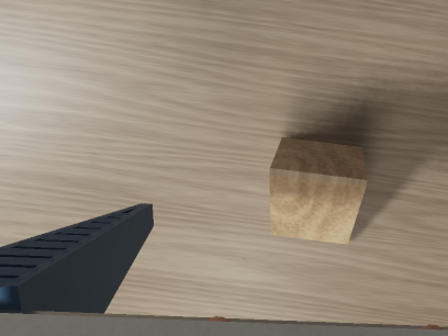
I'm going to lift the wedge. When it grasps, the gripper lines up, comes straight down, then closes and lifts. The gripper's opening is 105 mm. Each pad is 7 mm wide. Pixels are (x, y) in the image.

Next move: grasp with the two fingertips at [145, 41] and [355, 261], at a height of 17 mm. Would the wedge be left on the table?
Yes.
